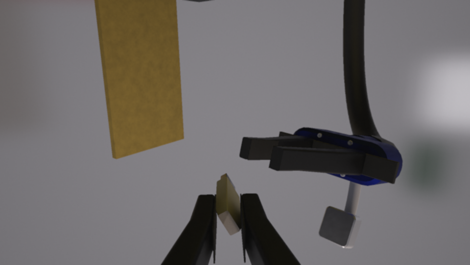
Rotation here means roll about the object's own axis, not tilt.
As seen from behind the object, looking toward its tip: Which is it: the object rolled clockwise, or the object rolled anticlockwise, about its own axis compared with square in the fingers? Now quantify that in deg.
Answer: 28° anticlockwise
